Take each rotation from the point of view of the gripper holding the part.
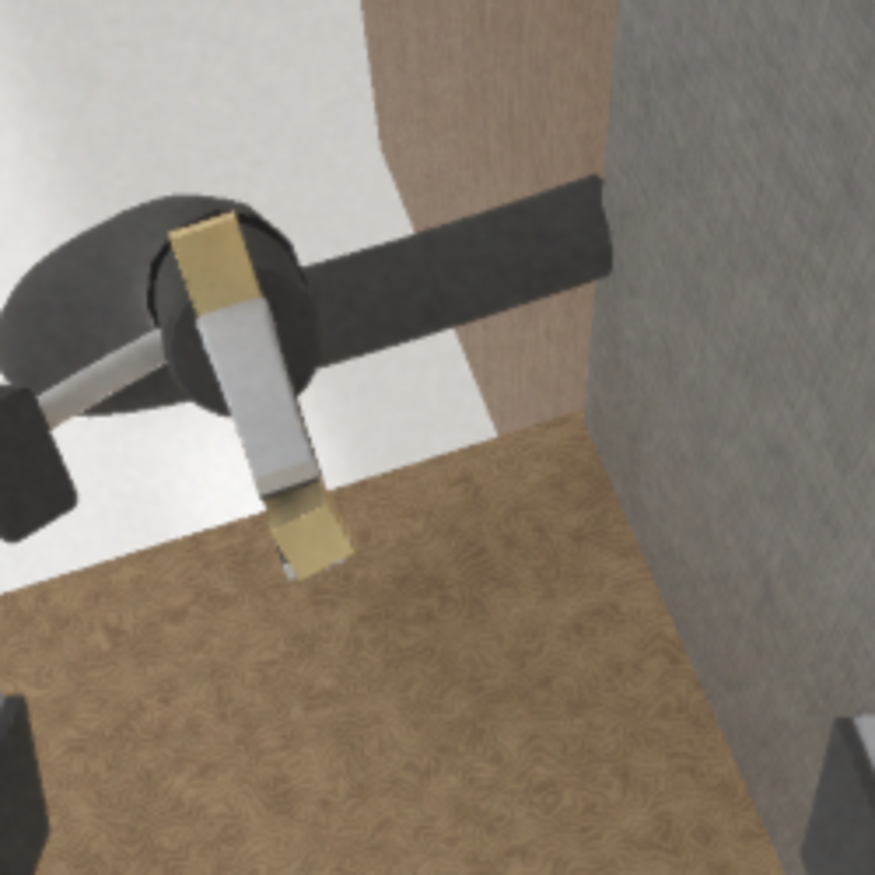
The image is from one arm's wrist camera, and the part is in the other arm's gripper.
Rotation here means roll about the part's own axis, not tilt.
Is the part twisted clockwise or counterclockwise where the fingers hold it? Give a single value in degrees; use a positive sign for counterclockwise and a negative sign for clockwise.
-10

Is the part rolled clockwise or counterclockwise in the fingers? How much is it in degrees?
Clockwise, 10°
